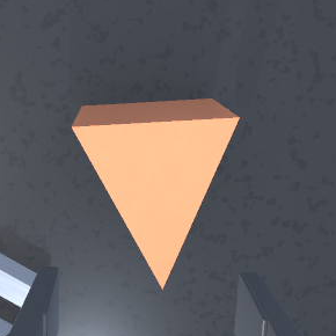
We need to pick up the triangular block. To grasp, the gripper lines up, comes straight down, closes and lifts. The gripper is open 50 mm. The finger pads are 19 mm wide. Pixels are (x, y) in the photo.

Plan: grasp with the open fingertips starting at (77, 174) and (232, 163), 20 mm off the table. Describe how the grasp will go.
It's held firmly, and lifts cleanly.
